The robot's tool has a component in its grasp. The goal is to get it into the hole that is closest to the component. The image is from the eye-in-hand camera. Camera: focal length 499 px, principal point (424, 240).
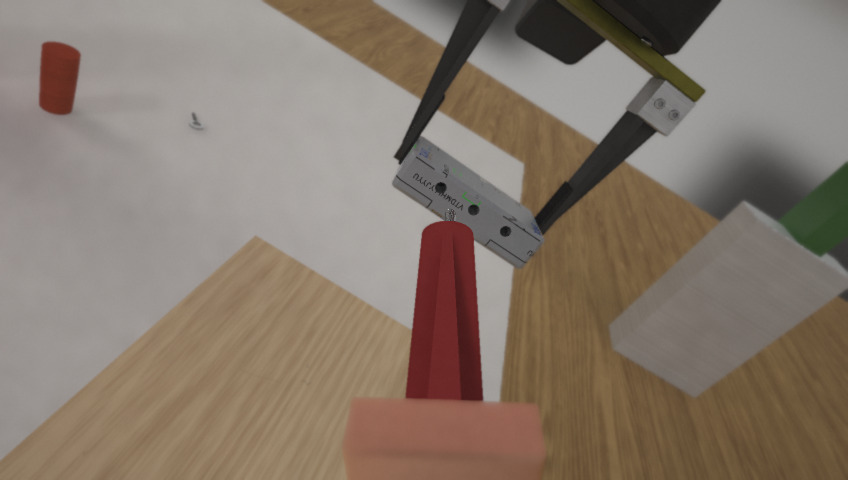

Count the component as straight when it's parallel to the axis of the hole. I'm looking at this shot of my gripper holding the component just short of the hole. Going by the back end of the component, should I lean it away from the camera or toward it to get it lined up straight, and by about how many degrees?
Toward the camera, 12.6°
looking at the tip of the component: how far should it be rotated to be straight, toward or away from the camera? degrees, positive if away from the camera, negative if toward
+12.6°
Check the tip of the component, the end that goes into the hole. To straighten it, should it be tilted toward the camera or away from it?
Away from it
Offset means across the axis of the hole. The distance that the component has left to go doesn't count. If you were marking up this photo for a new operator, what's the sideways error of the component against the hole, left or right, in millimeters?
Right, 4 mm
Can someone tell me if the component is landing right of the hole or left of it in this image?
It's landing right of it.
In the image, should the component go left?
Yes
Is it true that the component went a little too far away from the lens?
Yes
